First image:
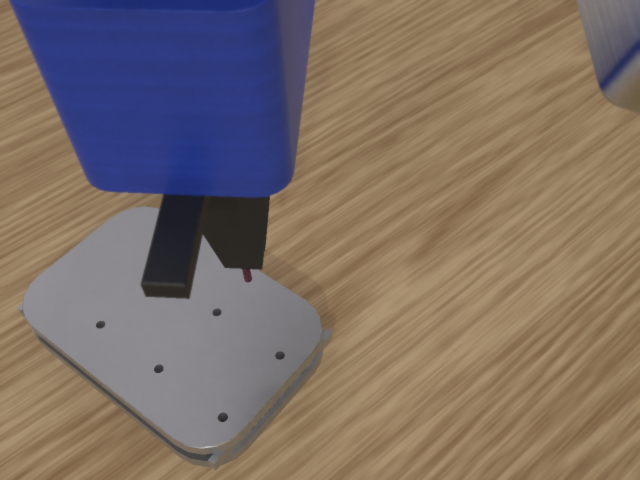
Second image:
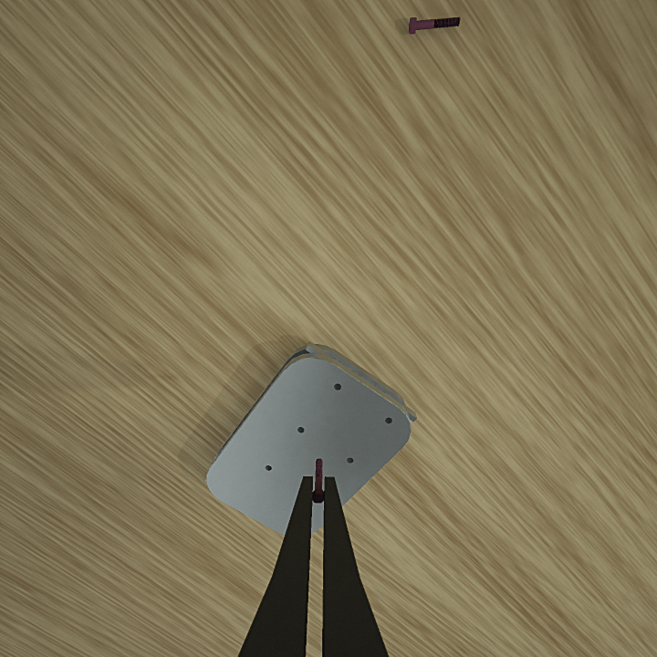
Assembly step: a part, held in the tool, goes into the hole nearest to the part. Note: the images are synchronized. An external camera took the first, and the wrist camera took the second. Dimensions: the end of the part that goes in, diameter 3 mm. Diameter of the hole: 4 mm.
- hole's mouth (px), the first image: [280, 355]
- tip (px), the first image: [248, 279]
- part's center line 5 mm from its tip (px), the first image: [246, 272]
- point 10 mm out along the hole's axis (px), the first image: [278, 342]
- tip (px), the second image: [319, 460]
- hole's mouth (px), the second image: [337, 386]
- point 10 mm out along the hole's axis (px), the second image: [336, 397]
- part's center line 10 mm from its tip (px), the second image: [318, 479]
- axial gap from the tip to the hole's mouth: 44.6 mm
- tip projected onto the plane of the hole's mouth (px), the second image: [326, 402]
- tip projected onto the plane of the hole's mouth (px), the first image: [258, 342]
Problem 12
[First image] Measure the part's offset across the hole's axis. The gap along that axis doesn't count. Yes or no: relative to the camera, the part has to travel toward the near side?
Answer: Yes
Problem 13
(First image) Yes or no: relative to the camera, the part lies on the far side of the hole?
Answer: Yes
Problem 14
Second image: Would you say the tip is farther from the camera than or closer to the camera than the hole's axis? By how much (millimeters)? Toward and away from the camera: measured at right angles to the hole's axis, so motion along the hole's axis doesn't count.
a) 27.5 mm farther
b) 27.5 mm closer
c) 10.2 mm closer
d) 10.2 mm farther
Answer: d
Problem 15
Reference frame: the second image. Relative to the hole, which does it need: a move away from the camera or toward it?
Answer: toward
